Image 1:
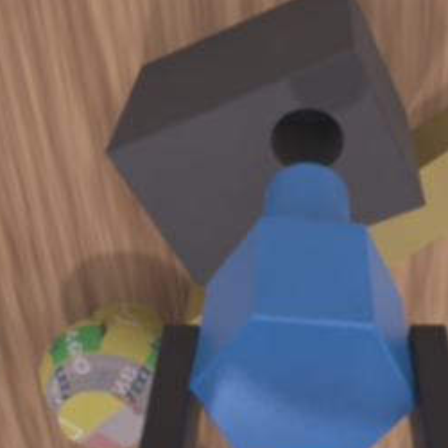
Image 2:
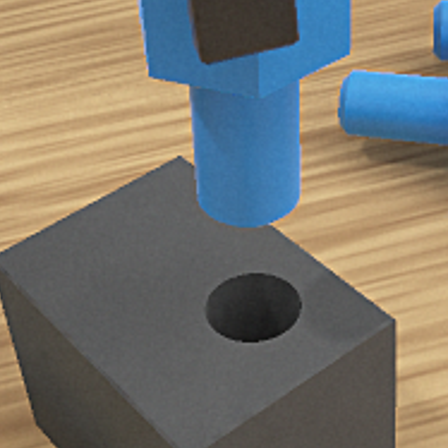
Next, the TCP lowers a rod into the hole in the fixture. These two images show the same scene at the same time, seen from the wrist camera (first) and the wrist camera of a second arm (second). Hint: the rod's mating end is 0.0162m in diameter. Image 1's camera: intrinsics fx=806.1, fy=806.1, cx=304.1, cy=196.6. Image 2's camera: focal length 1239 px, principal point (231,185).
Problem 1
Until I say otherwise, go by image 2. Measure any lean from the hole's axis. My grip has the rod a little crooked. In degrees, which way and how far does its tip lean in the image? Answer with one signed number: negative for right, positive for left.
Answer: 2.4°
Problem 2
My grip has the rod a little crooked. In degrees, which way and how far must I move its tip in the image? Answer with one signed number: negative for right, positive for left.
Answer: -2.4°
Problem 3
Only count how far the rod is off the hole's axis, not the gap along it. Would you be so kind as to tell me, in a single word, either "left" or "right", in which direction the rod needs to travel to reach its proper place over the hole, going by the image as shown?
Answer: left
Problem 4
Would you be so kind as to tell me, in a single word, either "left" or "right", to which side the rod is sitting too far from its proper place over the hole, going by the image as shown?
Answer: right
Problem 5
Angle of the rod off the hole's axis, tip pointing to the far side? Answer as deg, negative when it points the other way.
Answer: -0.5
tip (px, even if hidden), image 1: (306,194)
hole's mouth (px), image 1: (307,141)
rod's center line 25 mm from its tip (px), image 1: (305,269)
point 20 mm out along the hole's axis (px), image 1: (306,190)
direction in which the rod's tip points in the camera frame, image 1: [0.01, -0.52, 0.86]
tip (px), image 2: (249,202)
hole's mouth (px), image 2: (253,306)
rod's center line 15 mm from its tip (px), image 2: (245,125)
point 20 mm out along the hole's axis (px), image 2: (244,217)
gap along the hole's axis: 22.9 mm
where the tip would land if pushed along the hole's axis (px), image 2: (259,305)
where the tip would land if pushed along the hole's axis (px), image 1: (307,137)
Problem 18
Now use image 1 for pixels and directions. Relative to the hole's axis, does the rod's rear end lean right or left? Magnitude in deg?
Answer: 0.1° left
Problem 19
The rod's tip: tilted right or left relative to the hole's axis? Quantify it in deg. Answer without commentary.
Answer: 0.1° right
